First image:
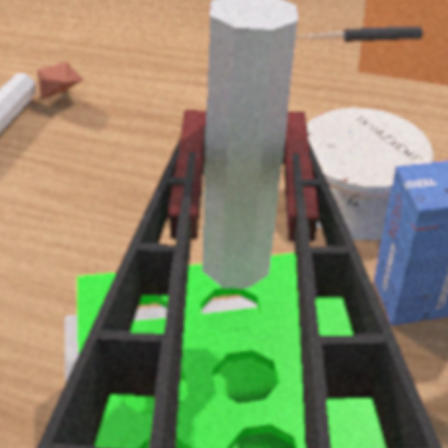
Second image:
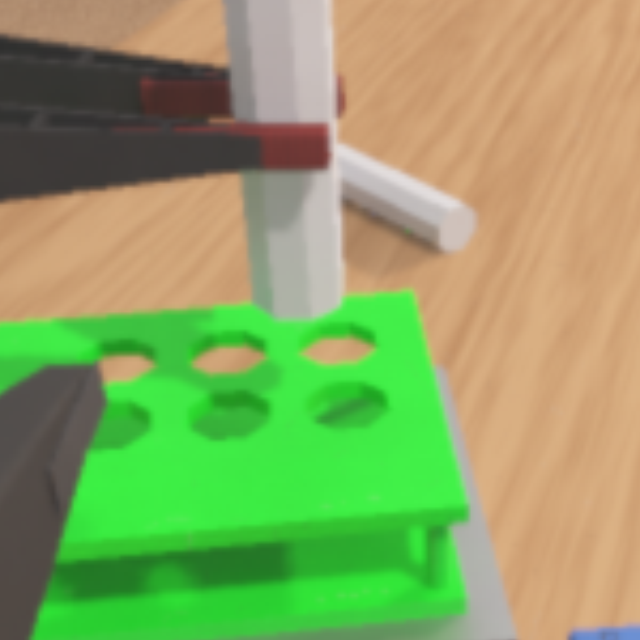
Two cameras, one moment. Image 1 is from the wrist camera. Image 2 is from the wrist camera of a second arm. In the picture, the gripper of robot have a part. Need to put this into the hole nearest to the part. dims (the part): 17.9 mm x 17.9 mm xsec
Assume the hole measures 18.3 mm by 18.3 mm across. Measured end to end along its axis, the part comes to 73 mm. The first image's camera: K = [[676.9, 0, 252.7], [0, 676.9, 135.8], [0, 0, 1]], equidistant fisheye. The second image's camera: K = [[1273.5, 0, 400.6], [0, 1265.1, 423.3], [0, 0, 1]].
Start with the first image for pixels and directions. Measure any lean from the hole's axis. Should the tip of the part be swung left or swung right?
It should be swung right.
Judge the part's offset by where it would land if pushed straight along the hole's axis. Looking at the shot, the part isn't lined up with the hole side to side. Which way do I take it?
Left
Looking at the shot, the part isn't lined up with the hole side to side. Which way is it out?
Right
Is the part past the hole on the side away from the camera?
No
